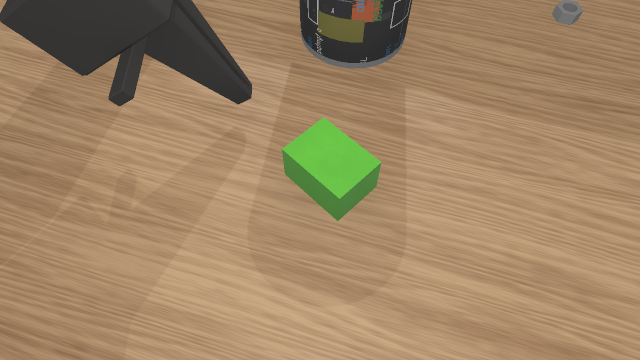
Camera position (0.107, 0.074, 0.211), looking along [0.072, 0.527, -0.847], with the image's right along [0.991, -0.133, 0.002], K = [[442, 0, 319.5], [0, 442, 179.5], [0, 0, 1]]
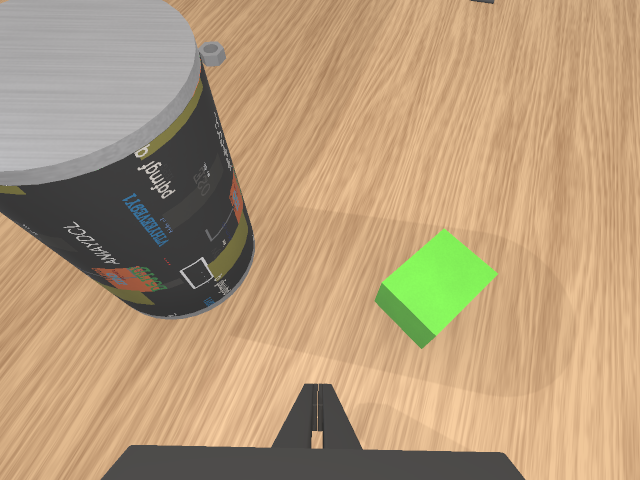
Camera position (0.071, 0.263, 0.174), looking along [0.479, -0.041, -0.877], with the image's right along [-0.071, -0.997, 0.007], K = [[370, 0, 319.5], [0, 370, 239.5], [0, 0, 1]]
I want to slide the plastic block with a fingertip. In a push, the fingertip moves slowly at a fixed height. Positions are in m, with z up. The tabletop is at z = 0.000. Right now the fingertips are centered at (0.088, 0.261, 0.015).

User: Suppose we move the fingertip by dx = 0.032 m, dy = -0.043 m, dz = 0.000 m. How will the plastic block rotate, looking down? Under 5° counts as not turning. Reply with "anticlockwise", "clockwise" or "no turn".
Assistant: no turn
